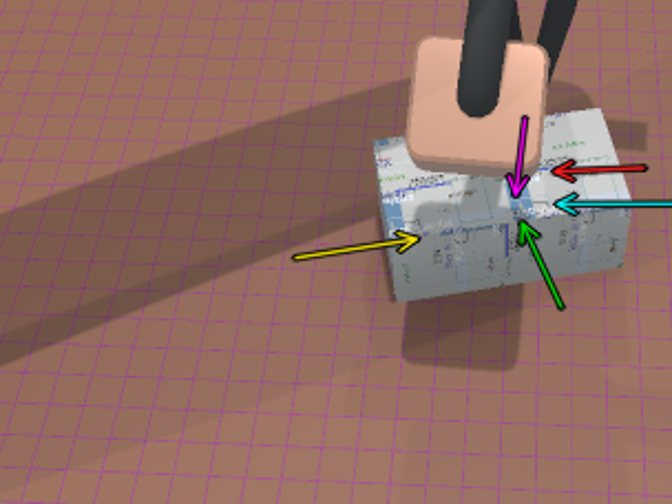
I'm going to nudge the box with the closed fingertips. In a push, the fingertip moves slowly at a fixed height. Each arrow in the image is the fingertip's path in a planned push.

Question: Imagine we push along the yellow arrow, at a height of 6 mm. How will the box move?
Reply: It slides along with almost no turn.

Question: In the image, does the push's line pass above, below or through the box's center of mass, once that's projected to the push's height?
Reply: Through it

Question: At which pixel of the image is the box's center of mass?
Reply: (499, 204)

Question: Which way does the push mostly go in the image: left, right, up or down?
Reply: right

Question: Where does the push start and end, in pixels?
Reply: From (295, 257) to (416, 239)
